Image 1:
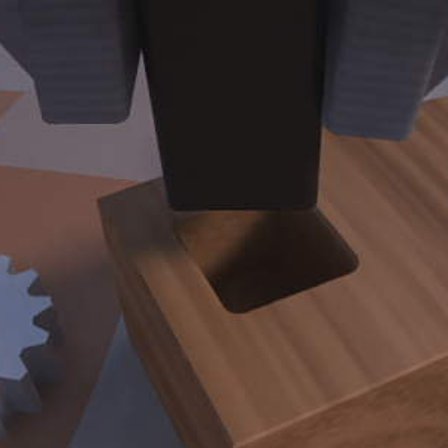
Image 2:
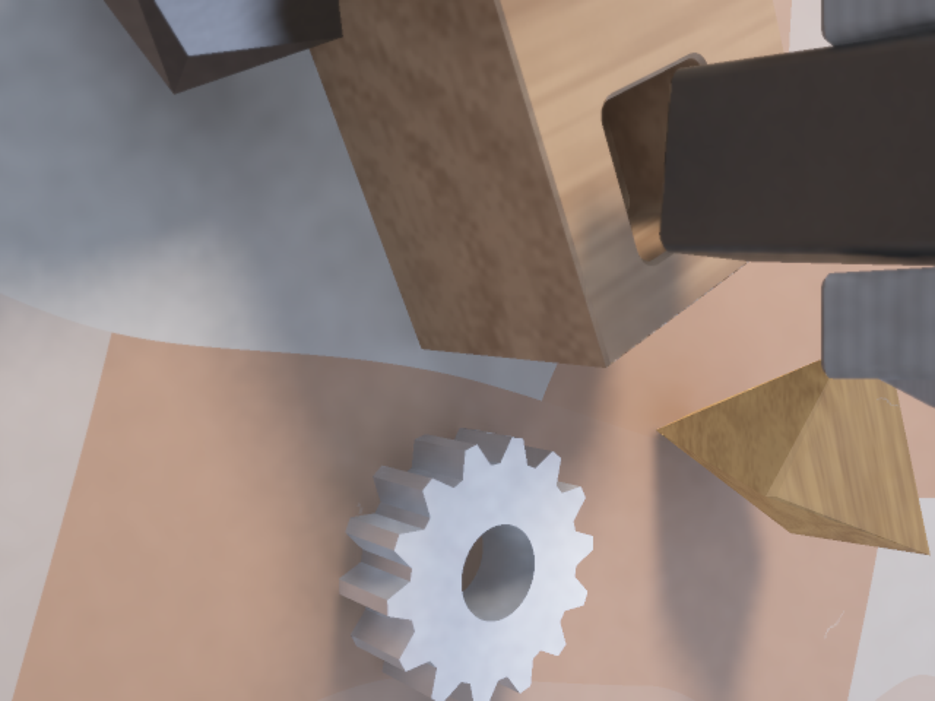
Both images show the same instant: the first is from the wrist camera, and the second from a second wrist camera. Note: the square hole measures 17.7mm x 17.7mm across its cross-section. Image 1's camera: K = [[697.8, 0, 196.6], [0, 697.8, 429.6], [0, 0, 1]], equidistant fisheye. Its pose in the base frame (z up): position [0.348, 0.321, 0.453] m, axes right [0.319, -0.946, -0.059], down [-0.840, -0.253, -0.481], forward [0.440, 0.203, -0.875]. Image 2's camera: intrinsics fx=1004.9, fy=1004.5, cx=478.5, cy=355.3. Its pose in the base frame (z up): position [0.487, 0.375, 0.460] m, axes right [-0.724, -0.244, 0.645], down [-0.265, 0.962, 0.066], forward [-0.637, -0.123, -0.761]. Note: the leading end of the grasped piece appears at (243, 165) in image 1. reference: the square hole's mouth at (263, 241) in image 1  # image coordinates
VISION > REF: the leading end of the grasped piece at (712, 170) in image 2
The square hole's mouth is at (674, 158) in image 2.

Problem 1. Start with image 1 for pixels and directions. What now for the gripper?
Tilt the grasped piece's tail end 2.3° away from the camera, pivoting on its tip. Roll it 27.6° counterclockwise, as seen from its tail end. Move the grasped piece 2.5 mm right and 4.6 mm toward the camera. Then push it straight in.
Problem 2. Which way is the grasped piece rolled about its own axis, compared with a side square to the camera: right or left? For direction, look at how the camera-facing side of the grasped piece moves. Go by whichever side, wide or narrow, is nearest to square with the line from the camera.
Left
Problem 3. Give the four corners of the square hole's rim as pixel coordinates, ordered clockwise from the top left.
(170, 220), (290, 180), (360, 266), (230, 315)
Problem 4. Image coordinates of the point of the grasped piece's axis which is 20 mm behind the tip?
(235, 24)
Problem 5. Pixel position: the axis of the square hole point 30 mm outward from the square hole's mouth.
(265, 29)
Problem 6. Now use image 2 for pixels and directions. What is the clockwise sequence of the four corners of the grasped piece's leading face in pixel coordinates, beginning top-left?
(670, 75), (761, 104), (749, 254), (658, 243)
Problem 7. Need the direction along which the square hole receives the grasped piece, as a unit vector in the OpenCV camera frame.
[-0.65, -0.07, 0.76]
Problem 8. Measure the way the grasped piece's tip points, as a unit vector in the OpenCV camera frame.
[-0.67, -0.09, 0.73]
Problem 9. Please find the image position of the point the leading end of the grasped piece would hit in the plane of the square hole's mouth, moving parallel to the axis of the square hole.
(645, 176)
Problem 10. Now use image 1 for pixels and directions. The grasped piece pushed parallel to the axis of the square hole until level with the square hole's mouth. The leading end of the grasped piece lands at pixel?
(244, 216)
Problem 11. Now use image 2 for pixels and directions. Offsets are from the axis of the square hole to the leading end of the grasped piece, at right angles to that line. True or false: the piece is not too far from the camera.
True
